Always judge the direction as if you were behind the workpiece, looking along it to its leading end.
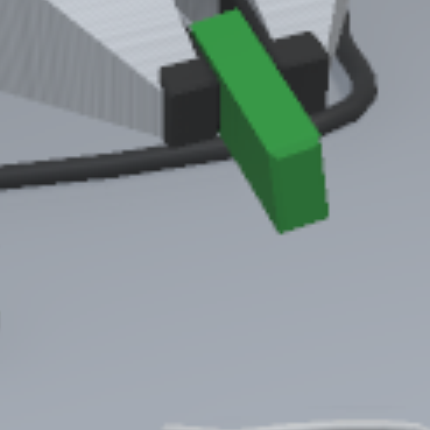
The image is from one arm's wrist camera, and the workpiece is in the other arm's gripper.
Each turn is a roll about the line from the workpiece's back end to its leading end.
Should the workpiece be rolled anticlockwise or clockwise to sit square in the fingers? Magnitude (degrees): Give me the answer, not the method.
anticlockwise, 7°
